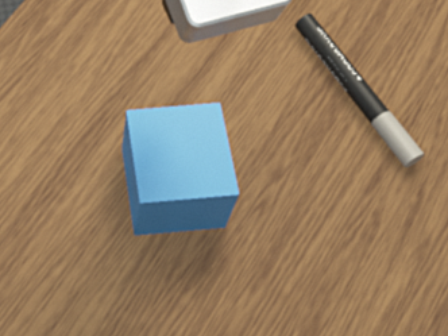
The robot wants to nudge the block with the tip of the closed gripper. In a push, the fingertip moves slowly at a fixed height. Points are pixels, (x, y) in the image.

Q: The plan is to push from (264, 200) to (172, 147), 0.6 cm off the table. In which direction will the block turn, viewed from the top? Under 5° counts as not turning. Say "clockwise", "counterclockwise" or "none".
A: counterclockwise
